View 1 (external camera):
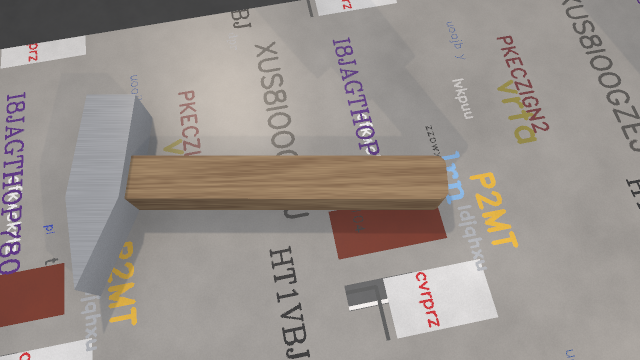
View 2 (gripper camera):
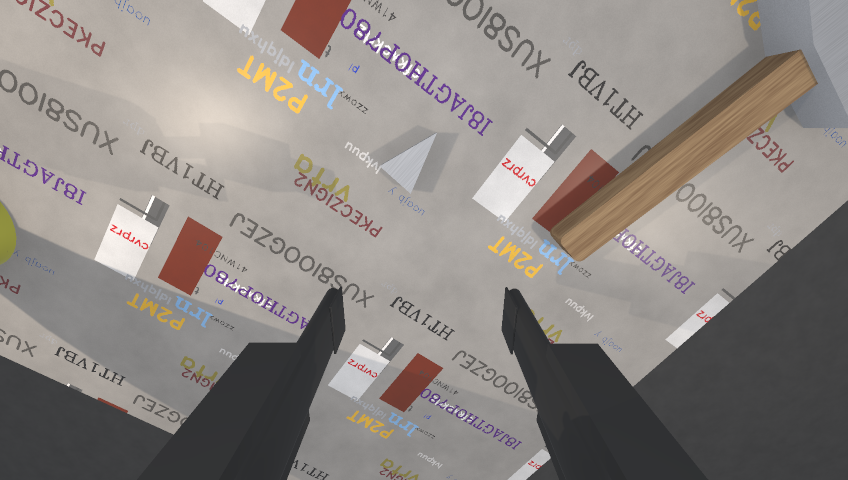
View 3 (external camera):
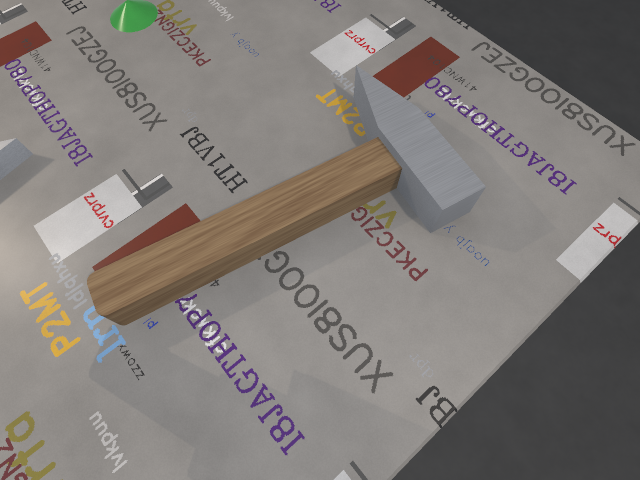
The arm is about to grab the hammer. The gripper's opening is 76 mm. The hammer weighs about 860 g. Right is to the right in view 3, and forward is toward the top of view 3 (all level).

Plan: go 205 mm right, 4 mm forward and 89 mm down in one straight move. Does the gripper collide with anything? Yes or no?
No
